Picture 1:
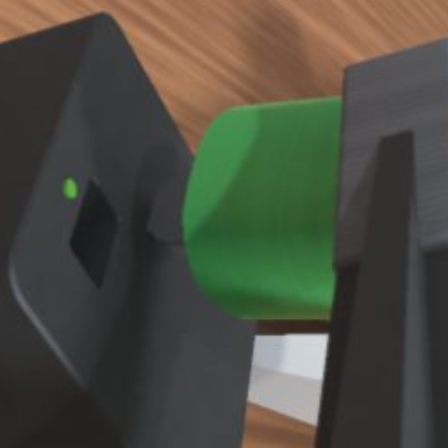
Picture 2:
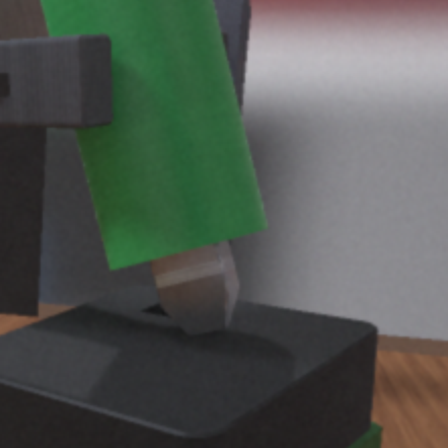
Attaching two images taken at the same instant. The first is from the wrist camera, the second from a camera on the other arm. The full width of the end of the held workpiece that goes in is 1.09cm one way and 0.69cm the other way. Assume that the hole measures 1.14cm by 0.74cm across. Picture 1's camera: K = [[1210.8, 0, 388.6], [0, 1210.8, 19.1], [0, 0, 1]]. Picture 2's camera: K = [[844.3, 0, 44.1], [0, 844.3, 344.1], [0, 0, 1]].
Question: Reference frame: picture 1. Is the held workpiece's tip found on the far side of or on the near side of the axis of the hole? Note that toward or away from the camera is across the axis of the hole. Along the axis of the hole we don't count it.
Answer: Far side

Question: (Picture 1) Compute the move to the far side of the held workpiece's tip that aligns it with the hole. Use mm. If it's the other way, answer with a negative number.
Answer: -15.1

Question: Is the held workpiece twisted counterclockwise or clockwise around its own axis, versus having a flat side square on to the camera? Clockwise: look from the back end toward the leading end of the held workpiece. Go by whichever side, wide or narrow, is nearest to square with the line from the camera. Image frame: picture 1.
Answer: Clockwise

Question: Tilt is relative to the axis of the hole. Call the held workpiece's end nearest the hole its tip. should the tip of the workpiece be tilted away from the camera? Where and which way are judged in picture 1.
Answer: no

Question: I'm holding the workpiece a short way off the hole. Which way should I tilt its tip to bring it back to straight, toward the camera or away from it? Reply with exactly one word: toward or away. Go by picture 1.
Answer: toward

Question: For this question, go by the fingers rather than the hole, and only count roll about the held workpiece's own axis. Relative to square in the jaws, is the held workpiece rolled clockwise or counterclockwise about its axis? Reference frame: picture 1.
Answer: Counterclockwise

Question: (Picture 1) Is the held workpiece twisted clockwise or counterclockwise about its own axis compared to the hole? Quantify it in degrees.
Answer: Counterclockwise, 17°

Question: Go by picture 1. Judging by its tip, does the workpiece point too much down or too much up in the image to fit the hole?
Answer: up

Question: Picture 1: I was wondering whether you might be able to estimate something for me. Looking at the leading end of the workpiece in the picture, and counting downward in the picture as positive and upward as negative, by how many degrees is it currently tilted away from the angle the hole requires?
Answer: -9°
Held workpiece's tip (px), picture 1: x=160, y=216
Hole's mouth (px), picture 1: x=96, y=232
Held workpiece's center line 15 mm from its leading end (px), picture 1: x=262, y=211
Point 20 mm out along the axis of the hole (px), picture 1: x=264, y=187
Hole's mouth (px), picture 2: x=179, y=310
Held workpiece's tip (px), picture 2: x=208, y=330
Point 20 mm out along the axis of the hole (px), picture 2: x=178, y=193
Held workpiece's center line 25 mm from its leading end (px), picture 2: x=168, y=171
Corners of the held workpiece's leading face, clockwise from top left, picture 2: x=188, y=336, x=195, y=332, x=229, y=324, x=223, y=328
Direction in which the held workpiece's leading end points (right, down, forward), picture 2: [0.26, 0.96, 0.07]
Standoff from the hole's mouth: 1.2 mm
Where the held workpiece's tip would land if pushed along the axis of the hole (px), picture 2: x=208, y=337
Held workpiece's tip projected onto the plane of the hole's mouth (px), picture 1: x=151, y=218

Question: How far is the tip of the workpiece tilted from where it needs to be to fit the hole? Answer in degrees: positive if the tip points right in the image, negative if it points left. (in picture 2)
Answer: +14°

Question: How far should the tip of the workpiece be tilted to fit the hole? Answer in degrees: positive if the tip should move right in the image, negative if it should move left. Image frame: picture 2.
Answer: -14°
